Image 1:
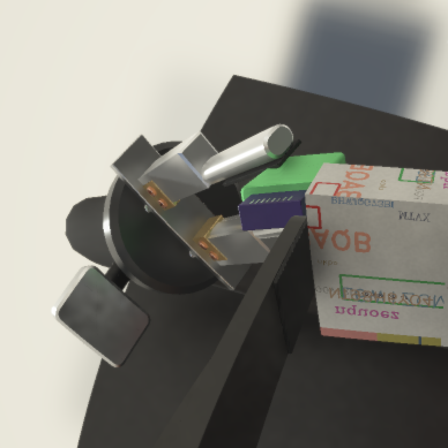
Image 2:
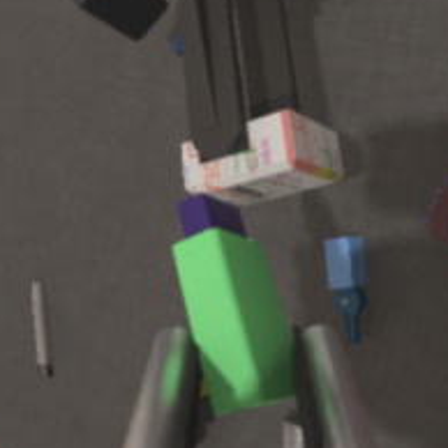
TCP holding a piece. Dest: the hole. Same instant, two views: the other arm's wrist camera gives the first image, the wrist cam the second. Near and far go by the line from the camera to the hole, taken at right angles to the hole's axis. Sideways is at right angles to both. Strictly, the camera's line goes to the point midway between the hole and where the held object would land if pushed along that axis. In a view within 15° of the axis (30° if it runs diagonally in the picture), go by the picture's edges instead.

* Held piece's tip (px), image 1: (270, 216)
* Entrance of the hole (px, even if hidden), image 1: (387, 223)
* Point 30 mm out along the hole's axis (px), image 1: (404, 167)
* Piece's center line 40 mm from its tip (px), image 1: (307, 177)
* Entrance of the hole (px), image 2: (254, 190)
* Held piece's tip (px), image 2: (208, 205)
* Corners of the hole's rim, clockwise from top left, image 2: (226, 189), (248, 183), (281, 191), (260, 197)
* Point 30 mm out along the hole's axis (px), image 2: (266, 289)
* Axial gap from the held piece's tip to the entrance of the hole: 10.1 mm
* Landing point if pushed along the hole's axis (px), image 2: (205, 166)
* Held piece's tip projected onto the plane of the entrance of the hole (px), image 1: (257, 237)

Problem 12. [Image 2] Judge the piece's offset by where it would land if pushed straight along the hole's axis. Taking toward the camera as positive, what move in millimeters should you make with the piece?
-31.5 mm

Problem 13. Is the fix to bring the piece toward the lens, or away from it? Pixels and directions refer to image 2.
Away from the lens, 31.5 mm.

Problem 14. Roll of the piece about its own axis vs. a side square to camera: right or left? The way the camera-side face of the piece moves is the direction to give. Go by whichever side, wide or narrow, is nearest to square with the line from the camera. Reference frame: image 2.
Left

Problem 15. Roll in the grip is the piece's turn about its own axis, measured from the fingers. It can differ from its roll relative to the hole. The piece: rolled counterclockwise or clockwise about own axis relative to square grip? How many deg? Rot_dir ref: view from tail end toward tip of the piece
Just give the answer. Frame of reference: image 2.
Counterclockwise, 29°

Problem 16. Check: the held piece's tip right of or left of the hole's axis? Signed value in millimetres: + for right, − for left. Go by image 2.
-12.6

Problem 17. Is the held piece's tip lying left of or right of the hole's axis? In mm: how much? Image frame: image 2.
Left, 12.6 mm

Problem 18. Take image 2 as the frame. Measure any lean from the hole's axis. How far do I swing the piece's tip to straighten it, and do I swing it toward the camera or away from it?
9°, toward the camera

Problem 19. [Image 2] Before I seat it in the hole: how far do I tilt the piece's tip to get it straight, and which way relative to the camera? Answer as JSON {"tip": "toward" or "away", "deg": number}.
{"tip": "toward", "deg": 9}

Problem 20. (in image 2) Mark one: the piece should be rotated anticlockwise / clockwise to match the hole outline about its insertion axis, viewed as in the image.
anticlockwise

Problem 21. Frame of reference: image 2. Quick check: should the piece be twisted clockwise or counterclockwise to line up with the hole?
counterclockwise

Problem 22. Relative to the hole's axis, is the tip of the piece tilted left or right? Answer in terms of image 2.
Left
